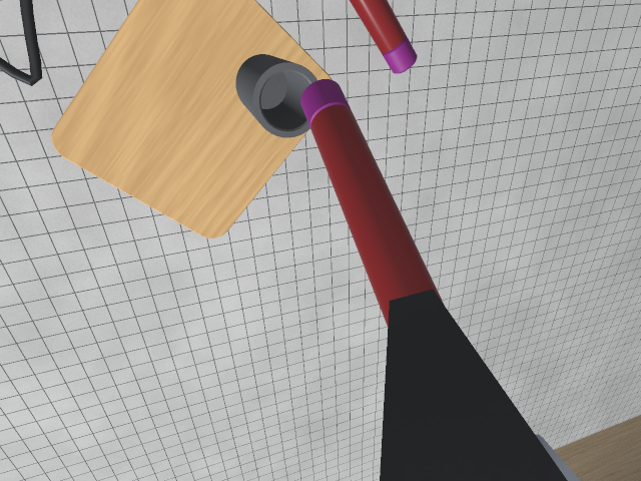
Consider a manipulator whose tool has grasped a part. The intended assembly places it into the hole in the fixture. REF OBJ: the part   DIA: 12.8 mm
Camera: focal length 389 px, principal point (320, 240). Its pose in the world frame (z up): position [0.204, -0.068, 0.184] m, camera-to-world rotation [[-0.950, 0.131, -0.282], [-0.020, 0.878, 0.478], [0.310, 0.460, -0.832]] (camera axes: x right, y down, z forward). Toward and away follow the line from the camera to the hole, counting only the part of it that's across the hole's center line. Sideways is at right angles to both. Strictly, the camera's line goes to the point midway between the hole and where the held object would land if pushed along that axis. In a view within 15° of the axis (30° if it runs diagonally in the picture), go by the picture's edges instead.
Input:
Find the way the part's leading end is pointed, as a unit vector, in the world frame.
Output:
[0.02, -0.49, -0.87]
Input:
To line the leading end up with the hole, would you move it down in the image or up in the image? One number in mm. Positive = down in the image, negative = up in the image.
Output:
6.3
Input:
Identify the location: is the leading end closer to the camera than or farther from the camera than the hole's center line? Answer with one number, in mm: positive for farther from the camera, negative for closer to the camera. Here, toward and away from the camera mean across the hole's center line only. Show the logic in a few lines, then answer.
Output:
Leading end at (320, 95), hole at (288, 101)
Gap along the axis ≈ 8.0 mm
Pushed straight in, it lands at (312, 91)
Its miss has a component of 17.1 px farther from the camera
Scale that way ≈ 3.06 px/mm
Offset = 17.1 / 3.06 = 5.6 mm
Answer: 5.6
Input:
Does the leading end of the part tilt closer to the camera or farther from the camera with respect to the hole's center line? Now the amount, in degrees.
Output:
Closer, 16°
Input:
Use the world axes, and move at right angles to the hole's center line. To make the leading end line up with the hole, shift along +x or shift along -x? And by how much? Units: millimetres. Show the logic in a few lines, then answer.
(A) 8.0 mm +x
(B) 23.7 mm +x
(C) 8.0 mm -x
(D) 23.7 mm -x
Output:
Move down in the image ≈ 6.3 mm, along [0.48, 0.88, 0.00]
Move farther from the camera ≈ -5.6 mm, along [-0.88, 0.48, 0.00]
x: 6.3 × 0.48 + -5.6 × -0.88 = 8.0 mm
Answer: A
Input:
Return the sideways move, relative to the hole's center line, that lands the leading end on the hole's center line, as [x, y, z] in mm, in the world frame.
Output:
[7.9, 2.8, 0.0]
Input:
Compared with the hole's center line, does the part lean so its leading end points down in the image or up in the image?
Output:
Up
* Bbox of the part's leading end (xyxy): [303, 79, 337, 110]
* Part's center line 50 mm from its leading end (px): (378, 230)
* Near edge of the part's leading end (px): (306, 89)
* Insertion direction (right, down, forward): [-0.31, -0.46, 0.83]
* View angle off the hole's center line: 16°
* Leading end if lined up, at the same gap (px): (295, 106)
